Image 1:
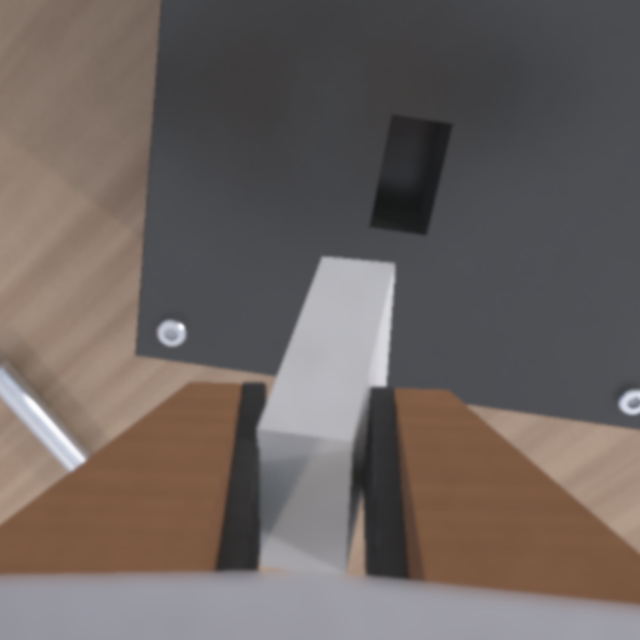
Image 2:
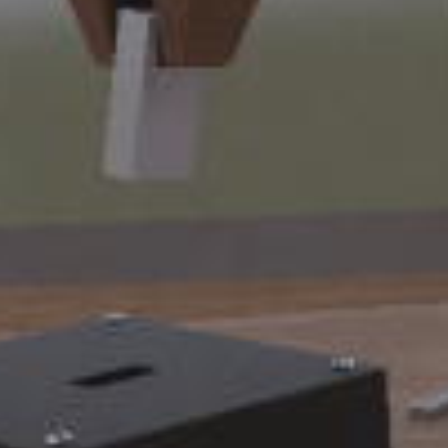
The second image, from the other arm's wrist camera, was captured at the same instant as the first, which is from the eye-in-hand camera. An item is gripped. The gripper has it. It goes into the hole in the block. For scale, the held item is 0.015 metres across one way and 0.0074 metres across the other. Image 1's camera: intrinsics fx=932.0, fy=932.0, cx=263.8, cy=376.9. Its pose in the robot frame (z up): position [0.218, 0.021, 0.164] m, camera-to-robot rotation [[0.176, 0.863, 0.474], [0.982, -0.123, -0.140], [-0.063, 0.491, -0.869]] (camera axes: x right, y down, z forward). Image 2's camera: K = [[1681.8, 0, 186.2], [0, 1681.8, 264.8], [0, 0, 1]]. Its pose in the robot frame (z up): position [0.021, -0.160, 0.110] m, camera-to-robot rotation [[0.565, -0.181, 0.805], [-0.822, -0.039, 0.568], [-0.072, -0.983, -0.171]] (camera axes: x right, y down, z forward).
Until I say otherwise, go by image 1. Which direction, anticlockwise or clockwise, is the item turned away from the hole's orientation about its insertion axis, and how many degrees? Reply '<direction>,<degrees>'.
anticlockwise,8
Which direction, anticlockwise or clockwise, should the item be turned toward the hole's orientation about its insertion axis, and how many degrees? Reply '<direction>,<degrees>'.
clockwise,8
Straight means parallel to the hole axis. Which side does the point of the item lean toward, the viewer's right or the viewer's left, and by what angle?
The viewer's right, 10°
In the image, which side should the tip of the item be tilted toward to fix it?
Left
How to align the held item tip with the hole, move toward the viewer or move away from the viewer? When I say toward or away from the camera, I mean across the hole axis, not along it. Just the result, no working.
Toward
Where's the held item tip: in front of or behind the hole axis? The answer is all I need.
Behind
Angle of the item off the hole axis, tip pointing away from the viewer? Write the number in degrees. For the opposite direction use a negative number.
-4
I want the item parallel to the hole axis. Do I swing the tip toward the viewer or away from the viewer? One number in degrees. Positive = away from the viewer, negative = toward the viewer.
4
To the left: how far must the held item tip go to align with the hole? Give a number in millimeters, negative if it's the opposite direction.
-8.8
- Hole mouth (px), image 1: (409, 177)
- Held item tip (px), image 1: (355, 323)
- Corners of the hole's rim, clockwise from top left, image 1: (391, 114), (453, 123), (427, 236), (368, 227)
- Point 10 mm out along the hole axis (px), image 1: (415, 200)
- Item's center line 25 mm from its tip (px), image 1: (312, 477)
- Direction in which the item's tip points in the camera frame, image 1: [0.22, -0.56, 0.80]
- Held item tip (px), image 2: (147, 174)
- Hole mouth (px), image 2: (114, 376)
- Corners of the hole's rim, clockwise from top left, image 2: (66, 381), (136, 364), (163, 370), (91, 388)
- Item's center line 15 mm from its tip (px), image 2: (156, 91)
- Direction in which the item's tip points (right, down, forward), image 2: [-0.11, 0.97, 0.21]
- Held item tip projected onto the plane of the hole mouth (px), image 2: (162, 376)
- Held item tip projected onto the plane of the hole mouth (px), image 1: (349, 207)
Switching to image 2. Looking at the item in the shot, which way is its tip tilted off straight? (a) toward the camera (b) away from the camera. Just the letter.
b
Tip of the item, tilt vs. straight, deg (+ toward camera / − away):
-3°
